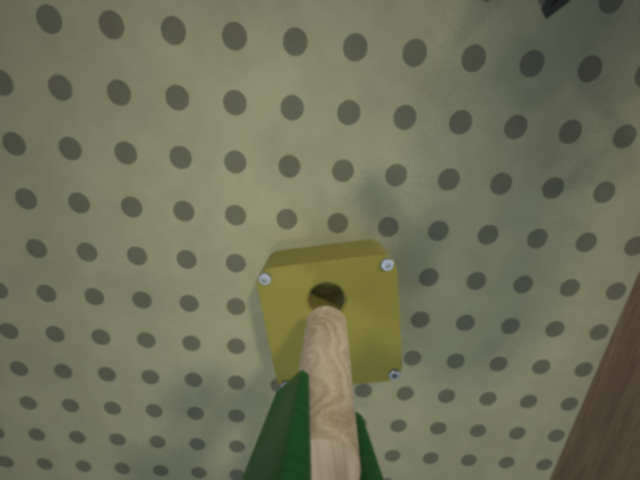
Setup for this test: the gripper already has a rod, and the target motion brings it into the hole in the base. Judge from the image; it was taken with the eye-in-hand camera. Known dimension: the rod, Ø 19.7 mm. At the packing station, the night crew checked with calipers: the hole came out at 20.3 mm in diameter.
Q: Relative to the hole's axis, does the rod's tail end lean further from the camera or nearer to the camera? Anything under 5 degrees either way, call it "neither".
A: neither

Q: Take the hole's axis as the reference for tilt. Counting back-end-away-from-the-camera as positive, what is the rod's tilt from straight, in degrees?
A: -2 degrees

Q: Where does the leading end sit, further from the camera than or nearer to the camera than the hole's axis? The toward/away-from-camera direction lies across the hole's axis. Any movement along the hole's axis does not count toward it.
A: Further

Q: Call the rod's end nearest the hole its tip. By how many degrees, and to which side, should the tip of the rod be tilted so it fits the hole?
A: 2° to the left

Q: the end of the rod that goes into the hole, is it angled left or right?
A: right

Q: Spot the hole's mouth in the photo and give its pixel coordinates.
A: (326, 300)

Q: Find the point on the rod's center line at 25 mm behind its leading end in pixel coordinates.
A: (325, 358)

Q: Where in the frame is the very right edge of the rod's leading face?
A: (346, 324)

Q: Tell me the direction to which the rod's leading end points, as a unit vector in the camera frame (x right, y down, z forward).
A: [0.04, -0.25, 0.97]

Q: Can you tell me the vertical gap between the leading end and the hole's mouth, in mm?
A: 19.1

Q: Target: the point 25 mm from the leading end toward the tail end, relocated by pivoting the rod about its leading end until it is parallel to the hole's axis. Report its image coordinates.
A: (327, 359)
